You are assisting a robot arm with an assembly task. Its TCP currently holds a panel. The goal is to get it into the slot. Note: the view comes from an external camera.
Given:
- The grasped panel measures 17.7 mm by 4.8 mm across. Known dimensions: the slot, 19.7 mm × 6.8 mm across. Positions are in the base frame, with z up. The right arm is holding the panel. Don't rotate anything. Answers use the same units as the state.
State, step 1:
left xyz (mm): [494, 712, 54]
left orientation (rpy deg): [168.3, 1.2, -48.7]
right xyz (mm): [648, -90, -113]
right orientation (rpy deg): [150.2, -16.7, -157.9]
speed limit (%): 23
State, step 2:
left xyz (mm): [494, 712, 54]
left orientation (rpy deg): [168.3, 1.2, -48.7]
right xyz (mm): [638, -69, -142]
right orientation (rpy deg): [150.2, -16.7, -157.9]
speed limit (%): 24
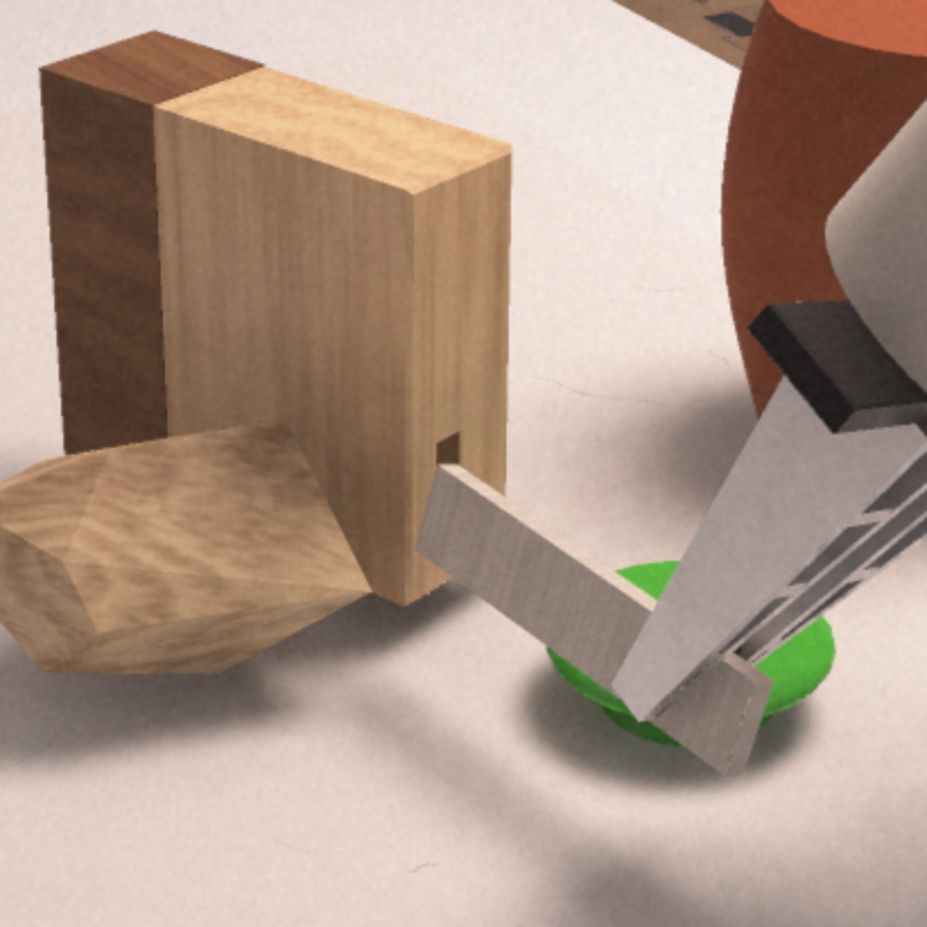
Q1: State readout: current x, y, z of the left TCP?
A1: [494, 712, 54]

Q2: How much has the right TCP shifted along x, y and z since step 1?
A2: [-10, 21, -29]

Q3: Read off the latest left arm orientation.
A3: [168.3, 1.2, -48.7]
